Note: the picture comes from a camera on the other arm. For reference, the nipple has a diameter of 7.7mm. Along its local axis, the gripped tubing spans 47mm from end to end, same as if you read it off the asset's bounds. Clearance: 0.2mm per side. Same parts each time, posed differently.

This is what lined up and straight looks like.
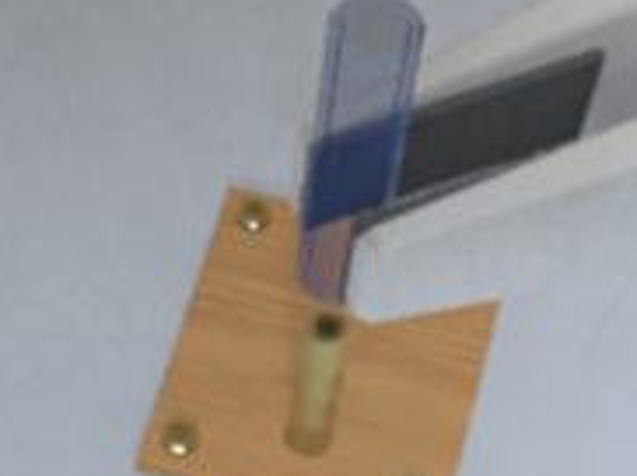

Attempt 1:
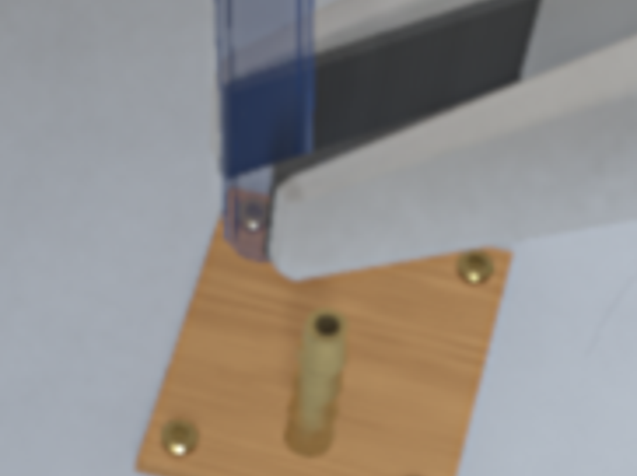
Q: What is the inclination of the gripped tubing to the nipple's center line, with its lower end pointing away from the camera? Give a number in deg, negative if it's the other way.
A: -3

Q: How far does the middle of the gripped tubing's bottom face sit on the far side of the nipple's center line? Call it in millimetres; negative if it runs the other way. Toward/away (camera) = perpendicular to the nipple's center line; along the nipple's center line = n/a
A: -6

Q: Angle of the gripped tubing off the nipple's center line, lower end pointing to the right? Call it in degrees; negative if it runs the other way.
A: +5

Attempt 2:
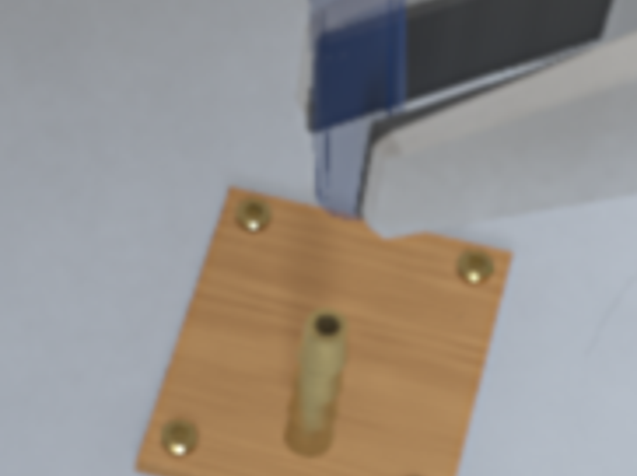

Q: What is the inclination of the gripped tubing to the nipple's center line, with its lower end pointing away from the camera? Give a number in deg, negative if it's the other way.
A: -6

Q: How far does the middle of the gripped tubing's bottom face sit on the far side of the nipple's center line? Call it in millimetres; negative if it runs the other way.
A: +1

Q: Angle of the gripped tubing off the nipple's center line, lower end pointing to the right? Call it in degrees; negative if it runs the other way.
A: +8
